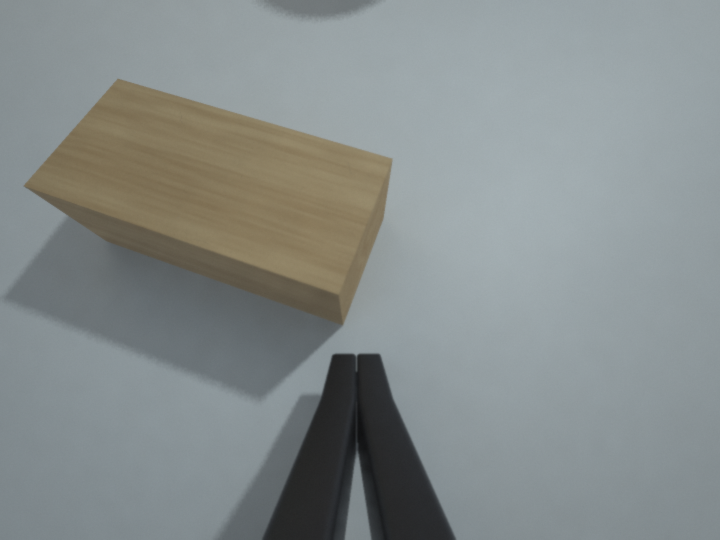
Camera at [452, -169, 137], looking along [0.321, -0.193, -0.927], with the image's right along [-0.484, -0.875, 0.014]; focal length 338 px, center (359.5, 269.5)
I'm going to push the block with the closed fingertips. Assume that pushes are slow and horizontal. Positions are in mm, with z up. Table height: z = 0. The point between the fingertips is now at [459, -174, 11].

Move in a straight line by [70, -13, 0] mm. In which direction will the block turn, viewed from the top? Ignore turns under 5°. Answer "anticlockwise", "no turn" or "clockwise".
anticlockwise
